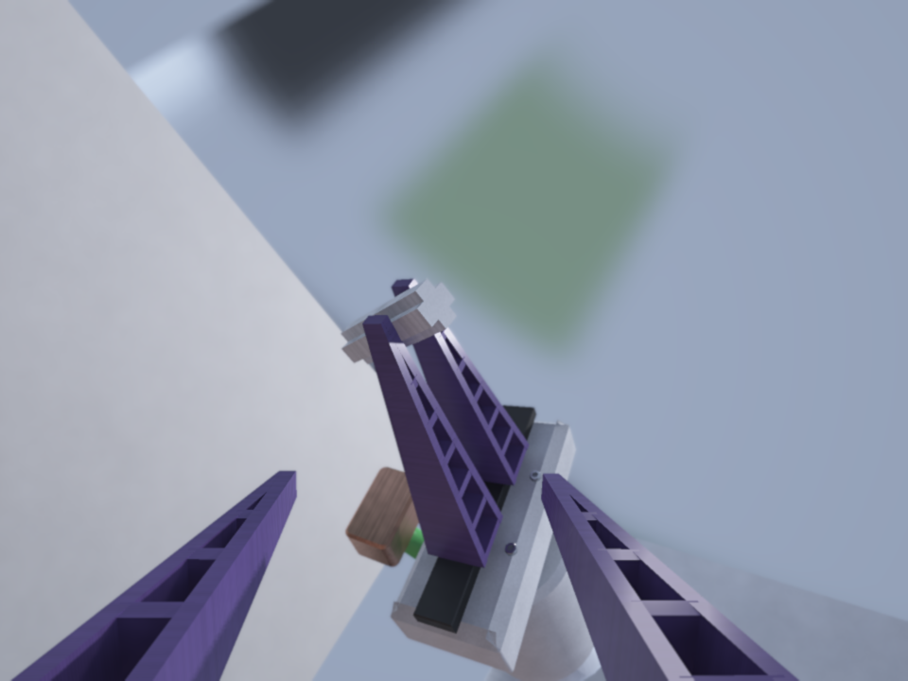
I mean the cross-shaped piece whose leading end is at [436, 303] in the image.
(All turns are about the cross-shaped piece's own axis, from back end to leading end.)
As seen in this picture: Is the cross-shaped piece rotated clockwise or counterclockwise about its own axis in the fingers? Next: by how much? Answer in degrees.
Clockwise, 5 deg
